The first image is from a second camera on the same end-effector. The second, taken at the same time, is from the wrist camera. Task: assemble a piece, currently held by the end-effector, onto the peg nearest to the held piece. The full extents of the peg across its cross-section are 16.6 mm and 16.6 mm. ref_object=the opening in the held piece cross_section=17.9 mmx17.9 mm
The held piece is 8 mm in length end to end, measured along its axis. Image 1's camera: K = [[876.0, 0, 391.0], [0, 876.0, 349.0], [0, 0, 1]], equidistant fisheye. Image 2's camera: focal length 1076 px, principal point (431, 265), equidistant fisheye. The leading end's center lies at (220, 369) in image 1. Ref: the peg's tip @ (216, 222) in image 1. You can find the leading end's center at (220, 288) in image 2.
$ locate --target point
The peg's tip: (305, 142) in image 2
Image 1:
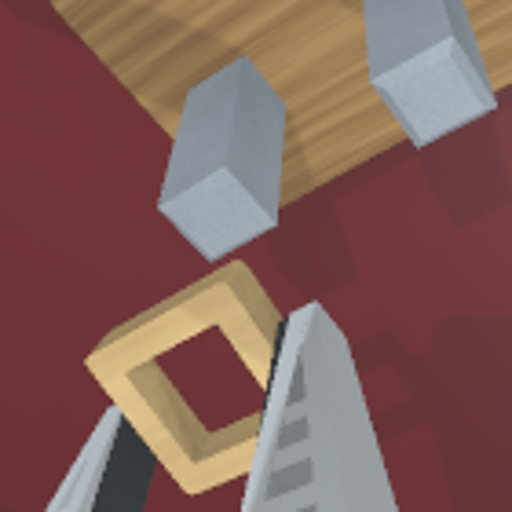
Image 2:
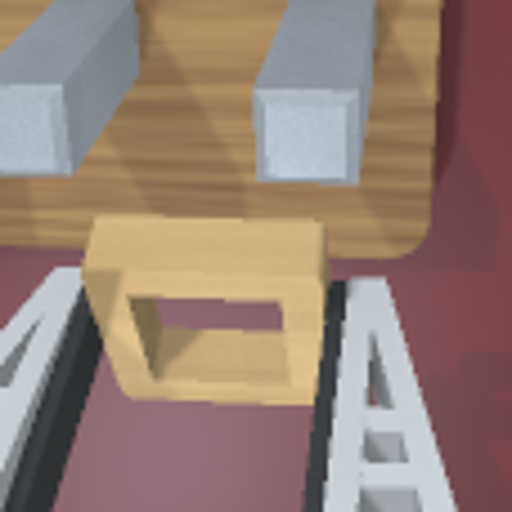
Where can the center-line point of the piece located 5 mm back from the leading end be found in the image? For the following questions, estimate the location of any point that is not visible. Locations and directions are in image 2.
(215, 321)
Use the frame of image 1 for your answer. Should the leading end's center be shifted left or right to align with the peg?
left
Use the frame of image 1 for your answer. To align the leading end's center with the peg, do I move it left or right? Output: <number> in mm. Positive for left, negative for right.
+4.0
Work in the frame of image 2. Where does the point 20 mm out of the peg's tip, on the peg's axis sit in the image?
(290, 202)
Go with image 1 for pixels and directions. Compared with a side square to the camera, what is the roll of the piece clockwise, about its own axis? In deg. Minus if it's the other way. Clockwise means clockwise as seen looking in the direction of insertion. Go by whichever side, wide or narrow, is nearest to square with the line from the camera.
+28
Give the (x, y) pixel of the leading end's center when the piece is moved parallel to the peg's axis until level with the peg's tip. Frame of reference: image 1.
(240, 206)
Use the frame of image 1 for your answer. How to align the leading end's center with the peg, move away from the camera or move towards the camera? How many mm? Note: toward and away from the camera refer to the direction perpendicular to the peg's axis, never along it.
away, 4.7 mm
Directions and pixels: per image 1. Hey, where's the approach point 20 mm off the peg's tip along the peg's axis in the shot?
(205, 291)
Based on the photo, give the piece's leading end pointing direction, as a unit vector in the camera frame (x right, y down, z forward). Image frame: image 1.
[0.12, -0.47, 0.87]
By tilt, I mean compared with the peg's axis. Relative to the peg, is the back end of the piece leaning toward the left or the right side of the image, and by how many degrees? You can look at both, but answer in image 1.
Toward the left side, 14 degrees
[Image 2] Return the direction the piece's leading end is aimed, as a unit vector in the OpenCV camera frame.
[0.01, -0.78, 0.62]
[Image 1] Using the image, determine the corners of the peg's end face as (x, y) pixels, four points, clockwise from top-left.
(170, 216), (221, 184), (262, 229), (211, 258)
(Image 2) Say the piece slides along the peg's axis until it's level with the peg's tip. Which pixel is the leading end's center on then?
(266, 144)
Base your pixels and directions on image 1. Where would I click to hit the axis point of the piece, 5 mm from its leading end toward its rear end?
(211, 386)
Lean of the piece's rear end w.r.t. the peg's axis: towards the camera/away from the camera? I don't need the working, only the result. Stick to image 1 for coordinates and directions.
towards
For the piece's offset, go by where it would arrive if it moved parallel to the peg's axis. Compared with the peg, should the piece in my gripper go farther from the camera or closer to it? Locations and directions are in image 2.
It should go closer to the camera.
